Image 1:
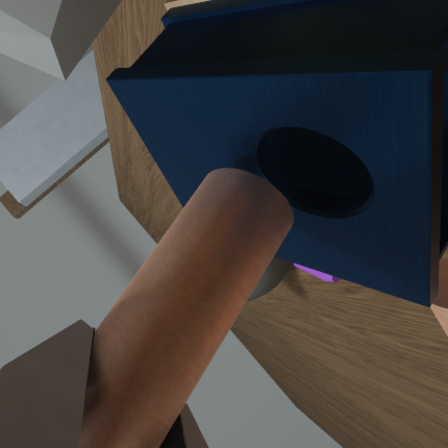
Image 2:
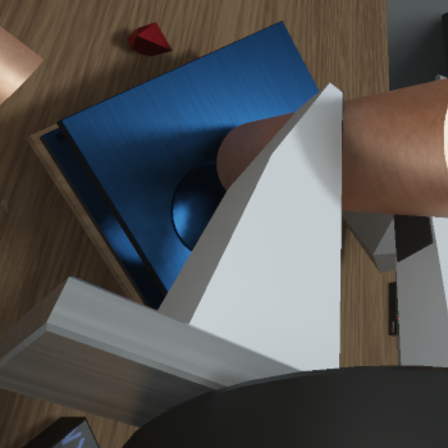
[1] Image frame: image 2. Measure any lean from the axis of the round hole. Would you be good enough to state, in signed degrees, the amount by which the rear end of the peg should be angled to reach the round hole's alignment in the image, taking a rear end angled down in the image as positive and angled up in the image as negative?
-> -3.9°
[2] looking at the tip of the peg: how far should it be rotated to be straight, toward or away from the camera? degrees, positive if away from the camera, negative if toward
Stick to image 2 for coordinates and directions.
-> -3.4°
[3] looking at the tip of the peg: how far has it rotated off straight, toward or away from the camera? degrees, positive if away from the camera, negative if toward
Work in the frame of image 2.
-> +3.4°
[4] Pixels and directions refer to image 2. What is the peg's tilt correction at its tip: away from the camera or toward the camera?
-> The tip needs 3.4° toward the camera.
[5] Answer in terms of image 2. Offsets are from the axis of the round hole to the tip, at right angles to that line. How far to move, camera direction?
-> 12.8 mm toward the camera.
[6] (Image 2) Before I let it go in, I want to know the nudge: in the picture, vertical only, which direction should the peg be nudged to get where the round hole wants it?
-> Down
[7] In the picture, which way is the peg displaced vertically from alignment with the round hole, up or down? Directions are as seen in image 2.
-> Up
